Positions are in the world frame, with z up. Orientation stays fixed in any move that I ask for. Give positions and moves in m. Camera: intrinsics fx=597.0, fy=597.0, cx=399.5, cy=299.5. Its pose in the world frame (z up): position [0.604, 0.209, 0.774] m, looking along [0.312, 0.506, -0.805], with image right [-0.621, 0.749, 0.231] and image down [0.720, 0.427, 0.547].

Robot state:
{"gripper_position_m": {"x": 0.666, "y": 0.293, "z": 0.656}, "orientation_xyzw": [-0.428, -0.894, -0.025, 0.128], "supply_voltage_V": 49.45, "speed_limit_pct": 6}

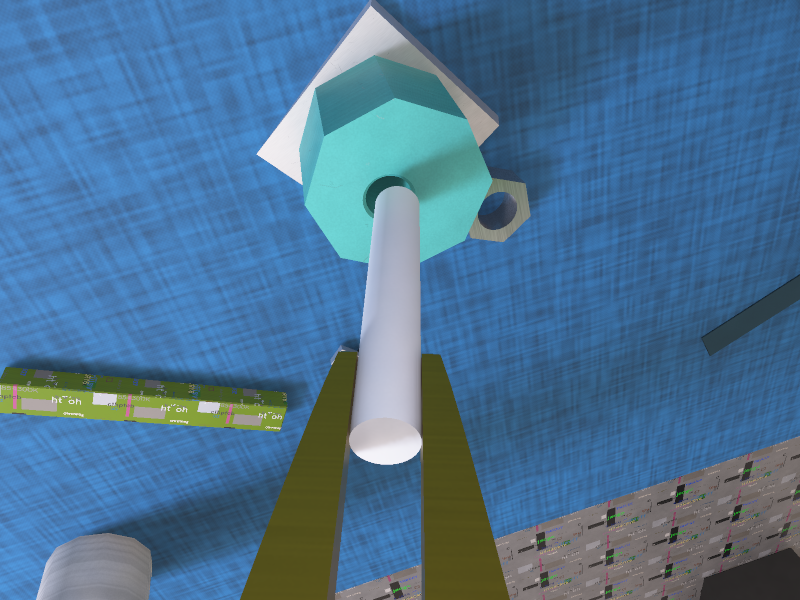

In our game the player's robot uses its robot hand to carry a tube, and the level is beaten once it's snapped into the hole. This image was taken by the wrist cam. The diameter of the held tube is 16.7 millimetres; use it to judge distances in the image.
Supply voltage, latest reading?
49.45 V

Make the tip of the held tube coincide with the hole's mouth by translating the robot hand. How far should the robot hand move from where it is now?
{"x": 0.002, "y": 0.000, "z": -0.009}

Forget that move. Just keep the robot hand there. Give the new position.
{"x": 0.666, "y": 0.293, "z": 0.656}
